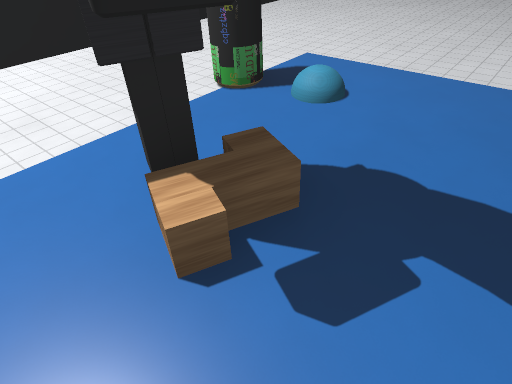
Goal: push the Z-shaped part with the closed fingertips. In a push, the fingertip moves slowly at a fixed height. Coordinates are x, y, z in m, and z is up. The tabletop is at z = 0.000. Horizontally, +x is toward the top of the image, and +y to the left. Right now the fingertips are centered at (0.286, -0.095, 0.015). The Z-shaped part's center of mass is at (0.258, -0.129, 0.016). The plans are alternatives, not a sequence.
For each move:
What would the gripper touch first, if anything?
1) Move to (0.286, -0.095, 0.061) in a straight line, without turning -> Nothing
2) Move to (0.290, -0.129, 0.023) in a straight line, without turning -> The Z-shaped part
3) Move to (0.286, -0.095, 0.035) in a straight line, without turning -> Nothing
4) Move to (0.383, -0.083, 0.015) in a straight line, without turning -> Nothing
